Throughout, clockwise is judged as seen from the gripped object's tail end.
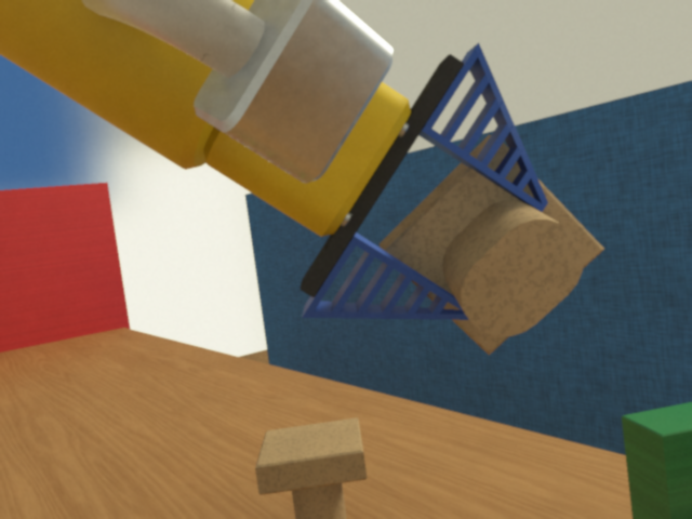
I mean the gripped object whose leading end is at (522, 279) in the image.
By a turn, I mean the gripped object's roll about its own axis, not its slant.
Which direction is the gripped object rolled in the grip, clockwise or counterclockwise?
counterclockwise
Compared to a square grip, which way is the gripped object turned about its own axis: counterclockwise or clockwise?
counterclockwise
